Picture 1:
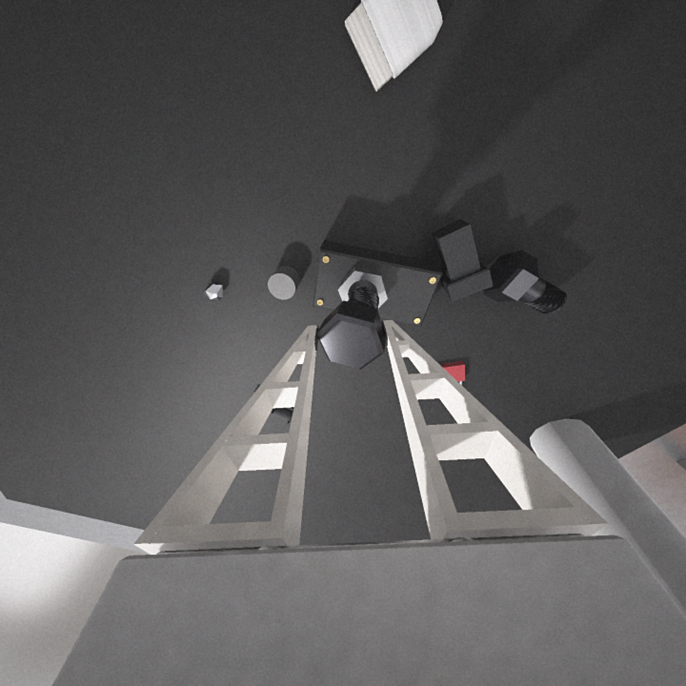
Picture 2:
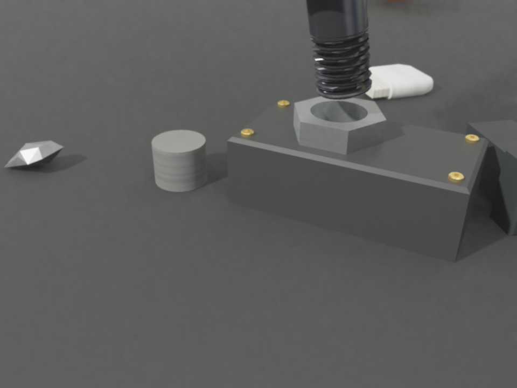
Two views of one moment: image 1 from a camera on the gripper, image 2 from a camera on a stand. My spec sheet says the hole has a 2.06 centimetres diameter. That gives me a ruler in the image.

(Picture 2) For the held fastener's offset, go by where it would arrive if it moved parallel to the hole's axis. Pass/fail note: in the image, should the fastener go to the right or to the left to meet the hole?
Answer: To the left
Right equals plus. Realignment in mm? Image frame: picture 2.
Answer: -1 mm
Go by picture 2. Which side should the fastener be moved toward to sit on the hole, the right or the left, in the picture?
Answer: left
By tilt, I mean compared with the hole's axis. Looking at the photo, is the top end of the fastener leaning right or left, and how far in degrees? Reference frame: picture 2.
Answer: Left, 9°
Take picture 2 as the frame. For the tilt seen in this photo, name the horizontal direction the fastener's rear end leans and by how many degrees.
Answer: Left, 9°
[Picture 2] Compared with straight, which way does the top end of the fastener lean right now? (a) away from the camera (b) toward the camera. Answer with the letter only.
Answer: b
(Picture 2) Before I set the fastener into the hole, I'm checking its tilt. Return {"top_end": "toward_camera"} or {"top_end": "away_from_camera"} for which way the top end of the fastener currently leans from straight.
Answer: {"top_end": "toward_camera"}
